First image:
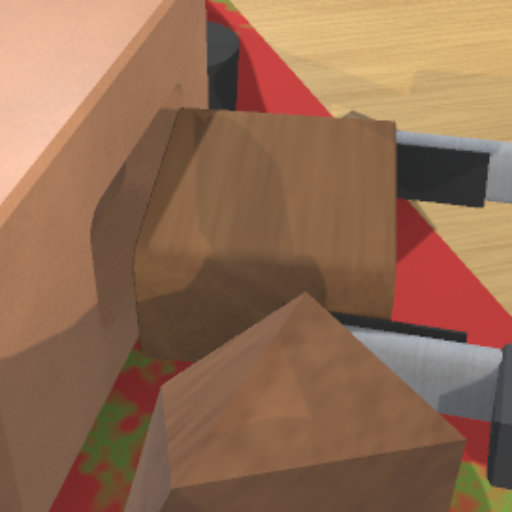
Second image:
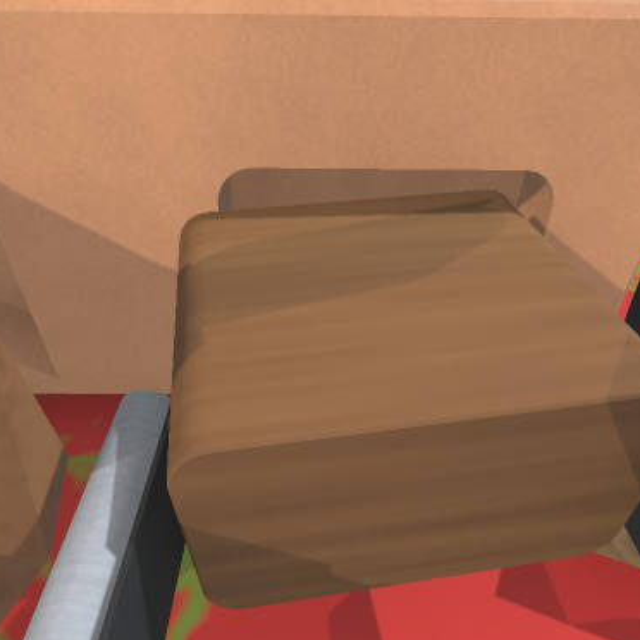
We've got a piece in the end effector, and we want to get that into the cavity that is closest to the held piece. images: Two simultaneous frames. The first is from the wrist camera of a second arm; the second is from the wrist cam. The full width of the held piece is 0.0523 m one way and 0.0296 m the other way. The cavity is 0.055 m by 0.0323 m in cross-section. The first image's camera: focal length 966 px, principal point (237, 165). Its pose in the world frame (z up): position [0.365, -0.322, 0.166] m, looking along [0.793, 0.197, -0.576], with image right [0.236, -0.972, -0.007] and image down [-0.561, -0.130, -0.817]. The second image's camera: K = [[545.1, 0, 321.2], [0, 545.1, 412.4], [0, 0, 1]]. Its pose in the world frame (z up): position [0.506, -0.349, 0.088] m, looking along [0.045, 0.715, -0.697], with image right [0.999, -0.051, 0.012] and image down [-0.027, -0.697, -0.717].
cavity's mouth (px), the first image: (145, 200)
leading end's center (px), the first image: (162, 225)
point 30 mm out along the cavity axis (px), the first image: (279, 223)
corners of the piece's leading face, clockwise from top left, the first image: (181, 99), (186, 202), (141, 367), (130, 255)
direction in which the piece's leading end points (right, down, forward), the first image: [-0.99, -0.07, 0.11]
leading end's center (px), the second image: (347, 285)
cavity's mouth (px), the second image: (380, 262)
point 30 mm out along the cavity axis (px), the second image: (399, 372)
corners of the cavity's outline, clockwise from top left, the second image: (213, 167), (564, 170), (511, 337), (233, 336)
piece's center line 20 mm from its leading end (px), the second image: (374, 358)
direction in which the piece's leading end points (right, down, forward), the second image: [-0.16, -0.69, 0.71]
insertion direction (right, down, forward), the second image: [-0.01, -0.70, 0.72]
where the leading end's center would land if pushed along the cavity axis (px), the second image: (346, 267)
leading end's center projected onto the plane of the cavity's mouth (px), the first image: (135, 220)
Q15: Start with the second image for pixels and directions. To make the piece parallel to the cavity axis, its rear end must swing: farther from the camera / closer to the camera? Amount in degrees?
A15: 2° closer
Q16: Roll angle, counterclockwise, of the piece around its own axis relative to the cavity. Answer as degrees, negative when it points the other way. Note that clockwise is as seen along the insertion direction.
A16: 1
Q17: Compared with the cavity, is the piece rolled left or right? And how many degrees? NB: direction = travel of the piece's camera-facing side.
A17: 1° left
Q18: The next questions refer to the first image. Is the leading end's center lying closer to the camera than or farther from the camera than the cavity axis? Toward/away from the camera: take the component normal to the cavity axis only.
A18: closer
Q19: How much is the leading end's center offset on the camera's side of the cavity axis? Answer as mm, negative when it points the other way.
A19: 4.0
